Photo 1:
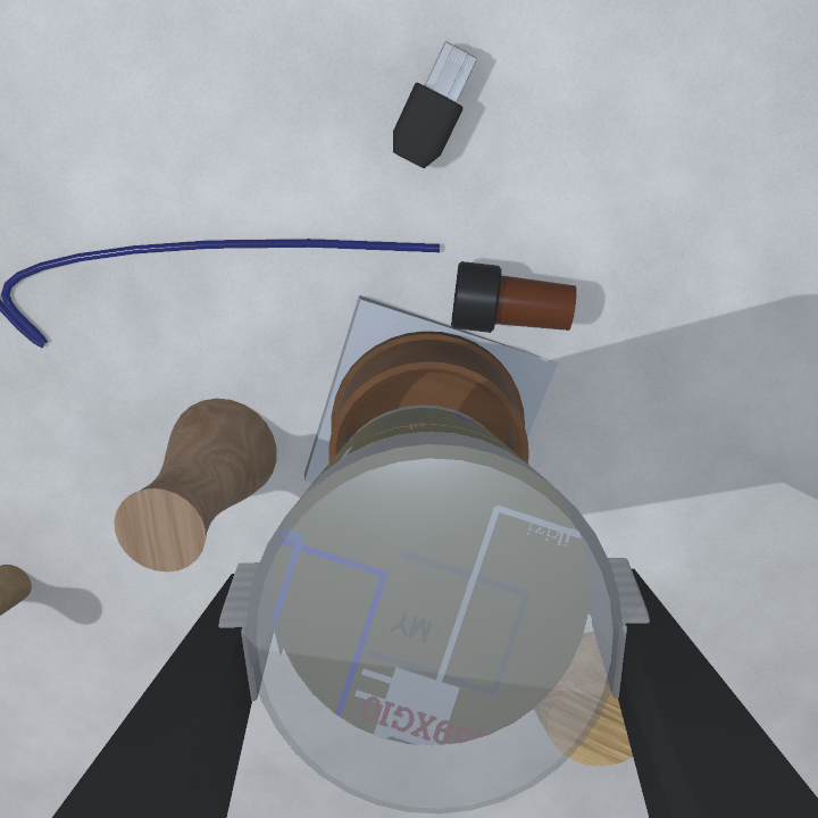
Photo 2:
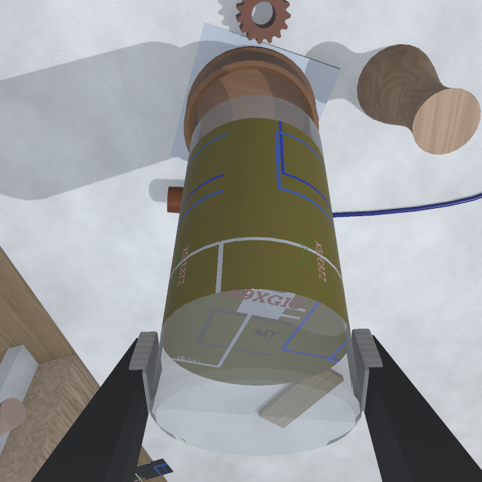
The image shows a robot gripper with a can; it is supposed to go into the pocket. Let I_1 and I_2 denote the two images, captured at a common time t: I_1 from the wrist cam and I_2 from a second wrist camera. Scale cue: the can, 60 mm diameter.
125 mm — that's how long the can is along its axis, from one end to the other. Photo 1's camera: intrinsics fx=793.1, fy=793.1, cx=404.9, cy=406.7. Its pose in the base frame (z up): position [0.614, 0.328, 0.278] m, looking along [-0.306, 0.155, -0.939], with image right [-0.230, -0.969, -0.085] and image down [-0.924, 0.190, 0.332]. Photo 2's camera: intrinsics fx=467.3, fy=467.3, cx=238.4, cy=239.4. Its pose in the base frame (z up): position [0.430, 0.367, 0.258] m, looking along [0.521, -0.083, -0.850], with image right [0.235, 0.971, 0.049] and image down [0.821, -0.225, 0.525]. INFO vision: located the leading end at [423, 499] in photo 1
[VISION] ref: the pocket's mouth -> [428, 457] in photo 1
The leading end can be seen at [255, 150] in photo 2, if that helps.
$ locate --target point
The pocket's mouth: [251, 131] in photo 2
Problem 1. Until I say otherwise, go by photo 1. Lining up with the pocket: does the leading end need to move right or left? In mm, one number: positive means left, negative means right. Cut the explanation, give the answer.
-2.1

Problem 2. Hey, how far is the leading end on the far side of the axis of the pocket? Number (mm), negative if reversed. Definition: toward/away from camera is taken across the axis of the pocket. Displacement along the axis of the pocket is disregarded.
0.7

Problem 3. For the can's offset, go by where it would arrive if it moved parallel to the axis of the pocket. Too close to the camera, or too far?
Too far.

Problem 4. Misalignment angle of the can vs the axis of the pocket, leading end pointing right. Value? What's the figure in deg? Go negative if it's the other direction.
-1

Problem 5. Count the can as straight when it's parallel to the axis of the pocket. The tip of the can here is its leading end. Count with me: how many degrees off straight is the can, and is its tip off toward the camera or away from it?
18 degrees, away from the camera.
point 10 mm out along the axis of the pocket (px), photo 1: [428, 469]
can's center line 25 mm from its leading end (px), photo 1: [424, 514]
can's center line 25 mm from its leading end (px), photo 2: [255, 186]
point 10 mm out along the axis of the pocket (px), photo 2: [251, 137]
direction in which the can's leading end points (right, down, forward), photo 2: [0.03, -0.74, 0.67]
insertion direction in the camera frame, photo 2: [0.02, -0.51, 0.86]
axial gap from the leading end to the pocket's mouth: 30.7 mm
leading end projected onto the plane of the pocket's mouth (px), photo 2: [255, 130]
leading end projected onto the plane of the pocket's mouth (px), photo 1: [422, 459]

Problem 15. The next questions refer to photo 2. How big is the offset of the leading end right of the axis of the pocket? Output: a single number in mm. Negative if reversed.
2.1

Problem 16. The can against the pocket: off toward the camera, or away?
toward the camera

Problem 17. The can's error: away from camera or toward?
Toward the camera.
